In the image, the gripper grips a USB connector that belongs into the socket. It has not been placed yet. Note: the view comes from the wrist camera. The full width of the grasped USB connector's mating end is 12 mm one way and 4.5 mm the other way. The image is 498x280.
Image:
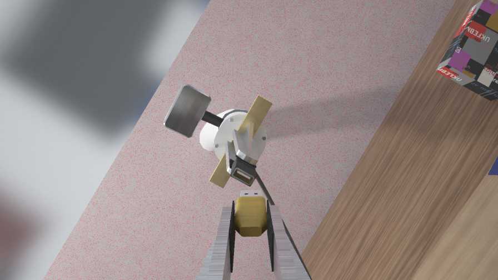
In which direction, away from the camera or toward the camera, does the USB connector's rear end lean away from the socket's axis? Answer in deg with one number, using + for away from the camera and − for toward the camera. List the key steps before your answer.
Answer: Tip at (251, 193)
30 mm back along its center line: (251, 219)
If it were straight, that would be at (251, 219)
The difference has a component of 0.8 px toward the camera
At about 1.93 px/mm, that's 0.8 / 1.93 = 0.4 mm
Its rear end leans asin(0.4 / 30) = 1° that way, so its tip points away from the camera
So: -1

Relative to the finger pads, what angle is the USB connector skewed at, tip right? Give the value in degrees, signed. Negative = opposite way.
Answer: 1

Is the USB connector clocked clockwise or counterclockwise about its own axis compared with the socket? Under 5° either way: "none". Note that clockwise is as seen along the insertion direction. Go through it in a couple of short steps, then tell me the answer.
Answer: Across its tip, its midline runs from (240, 193) to (261, 193)
Matched to the socket, that would run from (242, 188) to (260, 198)
So it's rolled about 31° counterclockwise
So: counterclockwise
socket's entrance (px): (243, 176)
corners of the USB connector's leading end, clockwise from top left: (240, 190), (261, 189), (261, 197), (241, 197)
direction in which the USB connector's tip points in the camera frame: [0.01, -0.21, 0.98]
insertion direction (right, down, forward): [0.00, -0.23, 0.97]
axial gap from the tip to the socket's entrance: 23.9 mm
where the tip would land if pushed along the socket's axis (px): (251, 178)
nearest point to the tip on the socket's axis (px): (242, 191)
